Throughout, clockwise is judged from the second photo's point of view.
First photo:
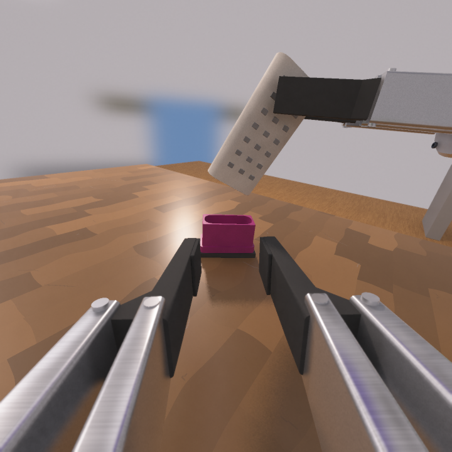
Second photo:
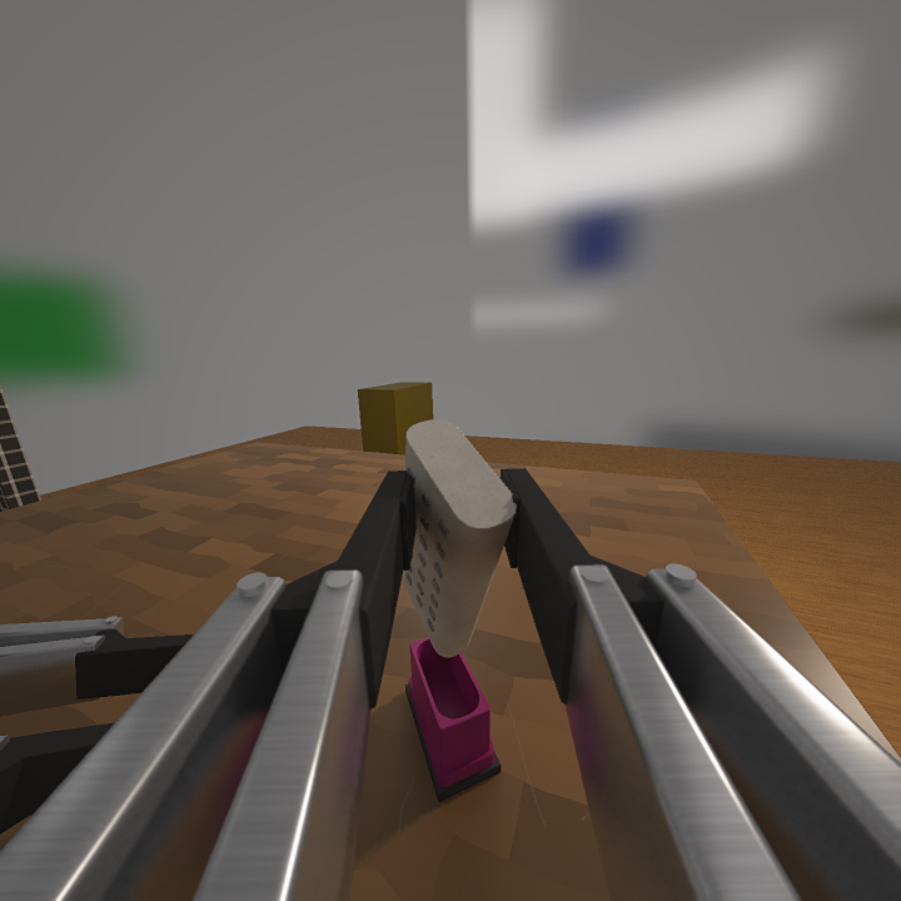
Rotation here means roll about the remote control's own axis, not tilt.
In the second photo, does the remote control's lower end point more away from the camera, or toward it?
Away
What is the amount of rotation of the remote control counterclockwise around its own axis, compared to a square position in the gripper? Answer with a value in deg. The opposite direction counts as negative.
27
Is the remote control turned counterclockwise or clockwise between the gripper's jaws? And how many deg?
Counterclockwise, 27°
